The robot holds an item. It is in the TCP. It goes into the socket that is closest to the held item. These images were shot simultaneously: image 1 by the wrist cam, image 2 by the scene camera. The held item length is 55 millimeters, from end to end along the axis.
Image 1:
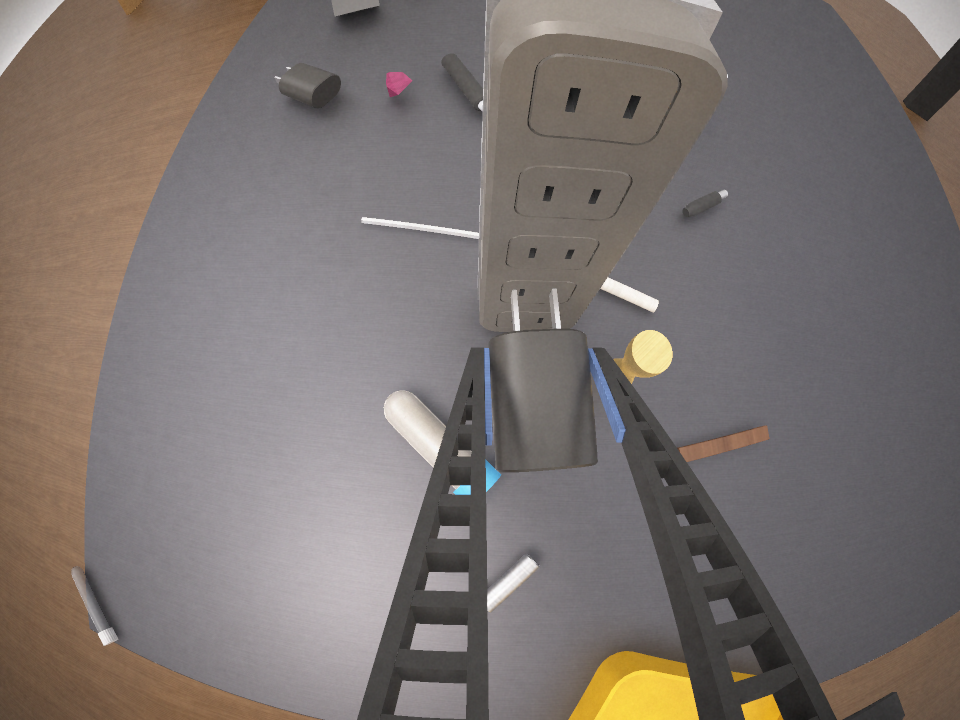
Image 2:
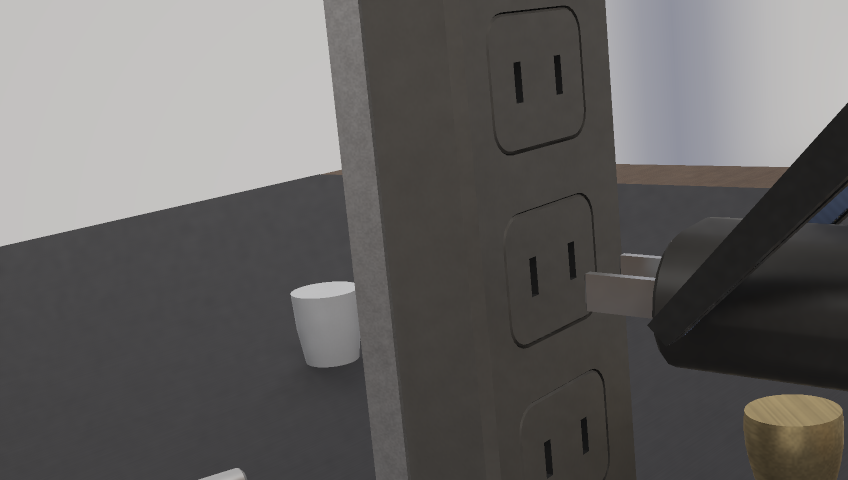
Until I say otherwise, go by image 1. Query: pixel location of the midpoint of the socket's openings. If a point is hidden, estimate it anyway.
(551, 253)

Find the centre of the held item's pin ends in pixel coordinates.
(533, 291)

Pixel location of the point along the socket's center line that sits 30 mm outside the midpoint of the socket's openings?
(556, 339)

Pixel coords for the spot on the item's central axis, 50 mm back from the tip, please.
(546, 450)

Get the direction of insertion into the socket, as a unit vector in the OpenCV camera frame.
[0.00, -0.97, 0.24]

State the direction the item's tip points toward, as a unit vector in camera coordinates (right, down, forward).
[-0.05, -0.98, 0.21]

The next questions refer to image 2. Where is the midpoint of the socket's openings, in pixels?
(553, 268)

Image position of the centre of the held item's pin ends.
(604, 281)

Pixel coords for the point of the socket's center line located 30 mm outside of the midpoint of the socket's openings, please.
(709, 279)

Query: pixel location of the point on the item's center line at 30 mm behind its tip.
(781, 299)

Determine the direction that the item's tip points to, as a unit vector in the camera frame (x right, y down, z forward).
[-0.81, -0.07, 0.58]

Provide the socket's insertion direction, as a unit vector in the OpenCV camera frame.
[-0.78, -0.05, 0.63]

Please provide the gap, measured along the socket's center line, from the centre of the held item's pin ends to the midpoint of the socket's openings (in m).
0.0143 m

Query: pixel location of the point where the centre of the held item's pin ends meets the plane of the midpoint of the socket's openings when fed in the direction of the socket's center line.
(532, 275)

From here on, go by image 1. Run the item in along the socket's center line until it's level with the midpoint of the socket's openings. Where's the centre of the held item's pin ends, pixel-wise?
(531, 252)

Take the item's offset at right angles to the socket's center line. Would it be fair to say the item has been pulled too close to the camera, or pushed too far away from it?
pulled

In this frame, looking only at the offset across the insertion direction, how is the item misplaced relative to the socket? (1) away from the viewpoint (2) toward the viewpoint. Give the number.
2

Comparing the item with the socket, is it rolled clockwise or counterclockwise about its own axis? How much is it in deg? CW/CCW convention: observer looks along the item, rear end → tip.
Counterclockwise, 1 deg

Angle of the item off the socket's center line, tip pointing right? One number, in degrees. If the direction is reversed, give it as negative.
-3

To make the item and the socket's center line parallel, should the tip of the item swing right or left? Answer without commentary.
Right

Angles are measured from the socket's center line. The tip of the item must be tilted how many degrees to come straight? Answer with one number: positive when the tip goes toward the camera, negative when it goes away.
-3°

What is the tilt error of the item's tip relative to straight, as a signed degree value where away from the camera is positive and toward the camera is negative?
-3°
